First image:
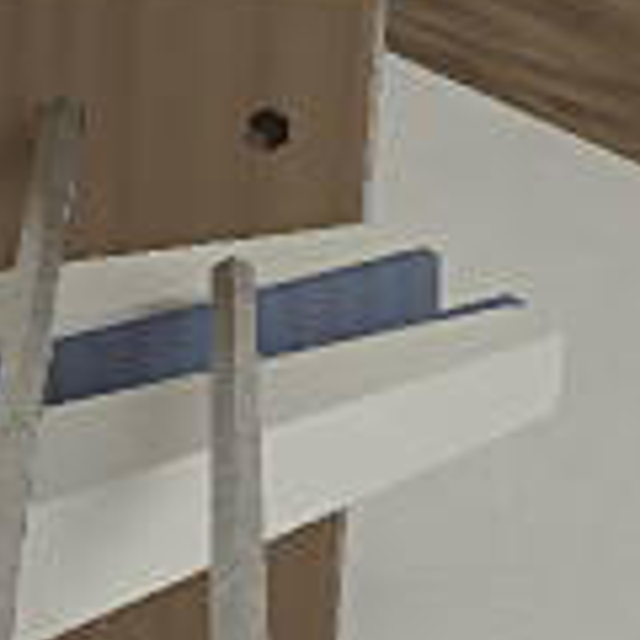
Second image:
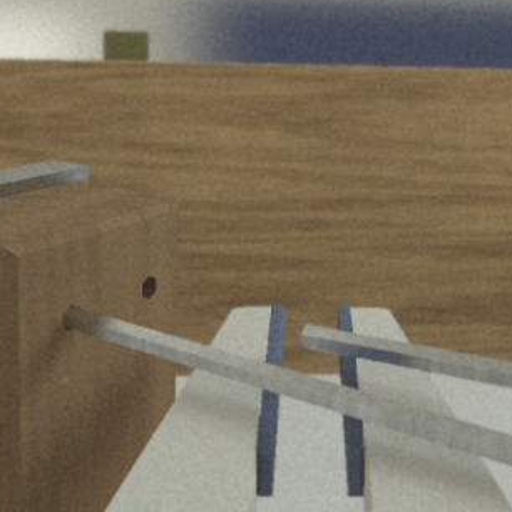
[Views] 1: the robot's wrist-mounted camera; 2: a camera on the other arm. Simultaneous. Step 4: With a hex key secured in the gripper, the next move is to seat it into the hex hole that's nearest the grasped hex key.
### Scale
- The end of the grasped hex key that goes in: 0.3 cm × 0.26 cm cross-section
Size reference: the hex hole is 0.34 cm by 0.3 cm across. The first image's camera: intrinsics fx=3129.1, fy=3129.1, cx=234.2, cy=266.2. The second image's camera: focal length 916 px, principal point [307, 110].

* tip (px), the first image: [232, 277]
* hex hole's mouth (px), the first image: [268, 130]
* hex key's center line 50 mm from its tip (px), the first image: [238, 633]
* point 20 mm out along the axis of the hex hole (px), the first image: [271, 239]
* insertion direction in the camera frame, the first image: [0.00, -0.39, 0.92]
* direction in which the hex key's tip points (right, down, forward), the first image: [-0.01, -0.33, 0.94]
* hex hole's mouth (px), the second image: [149, 287]
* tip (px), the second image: [306, 336]
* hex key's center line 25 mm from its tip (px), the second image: [507, 374]
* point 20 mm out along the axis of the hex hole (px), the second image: [269, 319]
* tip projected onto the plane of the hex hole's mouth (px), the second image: [137, 290]
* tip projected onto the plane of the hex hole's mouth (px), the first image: [233, 126]
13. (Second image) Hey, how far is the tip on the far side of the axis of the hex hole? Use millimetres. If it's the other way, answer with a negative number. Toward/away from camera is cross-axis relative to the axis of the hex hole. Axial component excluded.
-2.3
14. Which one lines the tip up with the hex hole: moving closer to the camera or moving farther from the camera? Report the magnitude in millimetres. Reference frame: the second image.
farther, 2.3 mm
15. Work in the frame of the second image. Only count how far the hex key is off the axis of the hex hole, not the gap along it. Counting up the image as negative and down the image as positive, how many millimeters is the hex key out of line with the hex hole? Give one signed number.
+0.8 mm
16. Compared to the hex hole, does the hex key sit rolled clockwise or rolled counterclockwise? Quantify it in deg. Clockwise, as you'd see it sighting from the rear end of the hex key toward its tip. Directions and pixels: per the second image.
Hard to tell from this view: probably between 7° clockwise and 21° counterclockwise. A closer look or another angle would help.
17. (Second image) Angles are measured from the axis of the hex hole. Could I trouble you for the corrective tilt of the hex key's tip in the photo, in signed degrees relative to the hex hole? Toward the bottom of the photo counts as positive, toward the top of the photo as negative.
-3°
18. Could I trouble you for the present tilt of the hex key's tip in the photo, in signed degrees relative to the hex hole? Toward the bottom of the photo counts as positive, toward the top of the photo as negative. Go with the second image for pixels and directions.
+3°
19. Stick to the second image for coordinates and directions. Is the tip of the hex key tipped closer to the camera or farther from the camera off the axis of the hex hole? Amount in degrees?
farther, 1°
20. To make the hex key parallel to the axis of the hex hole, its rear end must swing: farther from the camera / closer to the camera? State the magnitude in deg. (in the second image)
farther, 1°
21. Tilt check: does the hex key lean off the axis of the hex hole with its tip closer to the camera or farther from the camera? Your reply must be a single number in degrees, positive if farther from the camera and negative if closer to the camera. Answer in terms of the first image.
4
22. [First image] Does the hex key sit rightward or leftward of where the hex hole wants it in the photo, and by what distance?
Leftward, 2.4 mm
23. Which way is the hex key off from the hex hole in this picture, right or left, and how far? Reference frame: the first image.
Left, 2.4 mm
